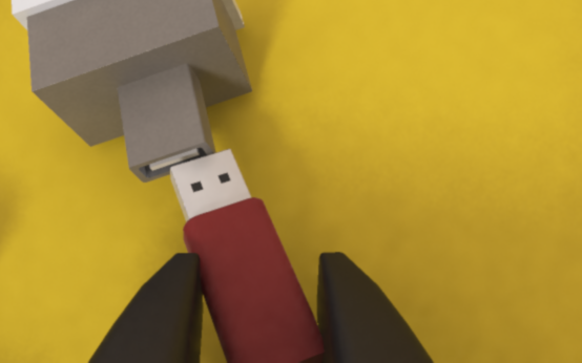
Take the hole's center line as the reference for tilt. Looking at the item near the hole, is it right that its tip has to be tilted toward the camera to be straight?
Yes

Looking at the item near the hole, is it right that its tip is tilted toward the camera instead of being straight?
No

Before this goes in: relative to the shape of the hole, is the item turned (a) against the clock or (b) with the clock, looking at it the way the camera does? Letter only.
b

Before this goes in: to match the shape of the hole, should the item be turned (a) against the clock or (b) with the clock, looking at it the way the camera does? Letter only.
a

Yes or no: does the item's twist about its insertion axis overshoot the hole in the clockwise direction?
Yes

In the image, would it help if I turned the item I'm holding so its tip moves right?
Yes

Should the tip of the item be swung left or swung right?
It should be swung right.

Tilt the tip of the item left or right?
Right

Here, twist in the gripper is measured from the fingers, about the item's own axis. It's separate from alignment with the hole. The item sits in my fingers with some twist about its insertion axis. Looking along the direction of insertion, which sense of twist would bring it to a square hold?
Counterclockwise

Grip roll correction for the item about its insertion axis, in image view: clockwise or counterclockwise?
counterclockwise

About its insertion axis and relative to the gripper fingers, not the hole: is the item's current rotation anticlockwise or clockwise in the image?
clockwise

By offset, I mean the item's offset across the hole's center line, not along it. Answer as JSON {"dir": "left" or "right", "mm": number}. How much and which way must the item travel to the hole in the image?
{"dir": "left", "mm": 4.9}

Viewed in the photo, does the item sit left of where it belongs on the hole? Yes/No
No
